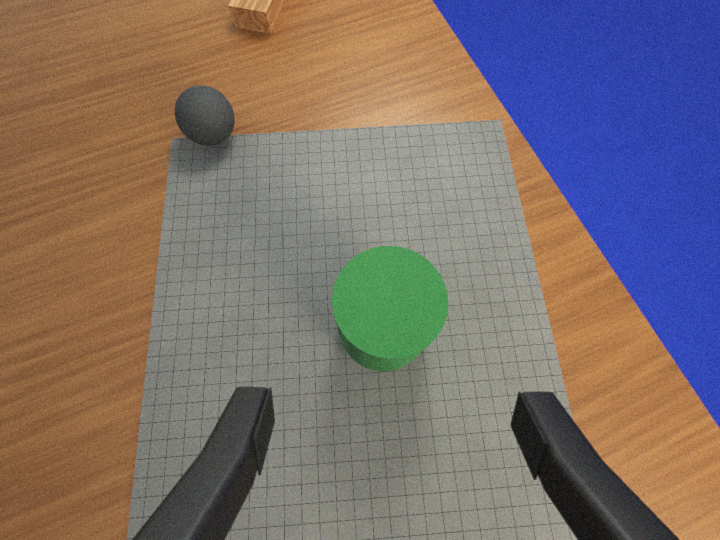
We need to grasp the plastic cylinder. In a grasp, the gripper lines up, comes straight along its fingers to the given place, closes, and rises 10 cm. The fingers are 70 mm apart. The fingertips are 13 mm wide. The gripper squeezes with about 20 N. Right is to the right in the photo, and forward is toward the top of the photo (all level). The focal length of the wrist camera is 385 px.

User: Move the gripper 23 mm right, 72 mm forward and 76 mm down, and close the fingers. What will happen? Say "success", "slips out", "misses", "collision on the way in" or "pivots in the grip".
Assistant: collision on the way in

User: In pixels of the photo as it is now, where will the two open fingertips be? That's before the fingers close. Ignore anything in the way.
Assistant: (354, 264) and (484, 266)
